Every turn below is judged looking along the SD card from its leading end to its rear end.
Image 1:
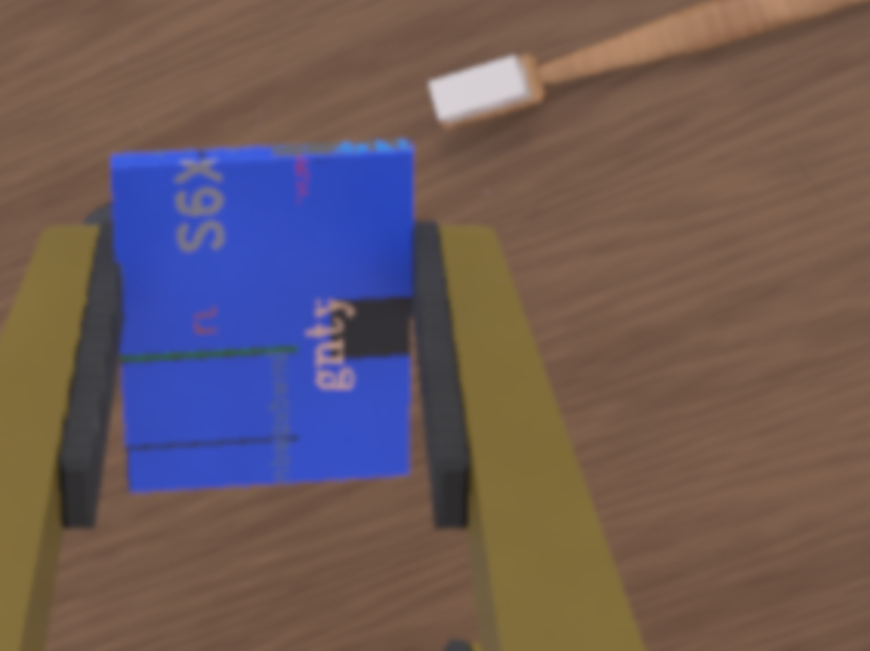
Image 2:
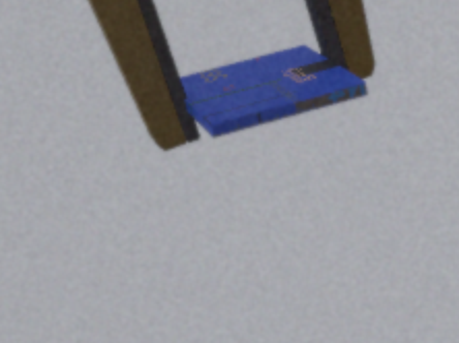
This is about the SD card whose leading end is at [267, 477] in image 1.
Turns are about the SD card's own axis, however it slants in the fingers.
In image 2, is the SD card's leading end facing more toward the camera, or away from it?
toward
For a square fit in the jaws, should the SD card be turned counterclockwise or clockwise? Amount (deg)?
counterclockwise, 4.9°
